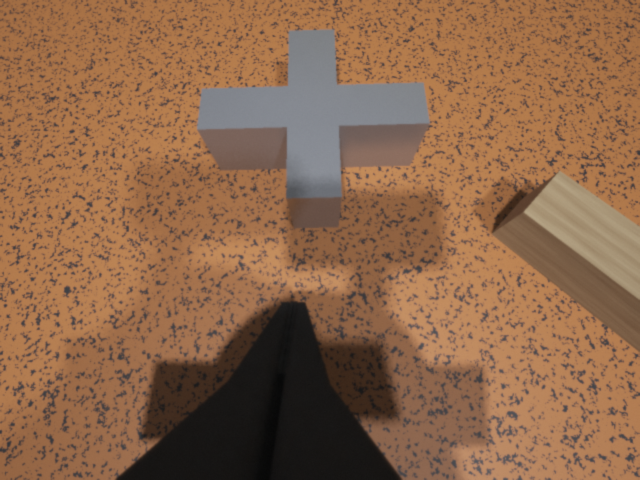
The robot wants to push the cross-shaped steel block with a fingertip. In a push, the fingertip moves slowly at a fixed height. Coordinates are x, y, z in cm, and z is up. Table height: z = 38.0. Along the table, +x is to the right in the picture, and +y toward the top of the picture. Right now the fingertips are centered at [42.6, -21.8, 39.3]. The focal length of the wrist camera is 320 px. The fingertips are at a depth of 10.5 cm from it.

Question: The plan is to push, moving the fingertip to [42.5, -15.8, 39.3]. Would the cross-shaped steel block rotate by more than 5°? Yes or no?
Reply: Yes
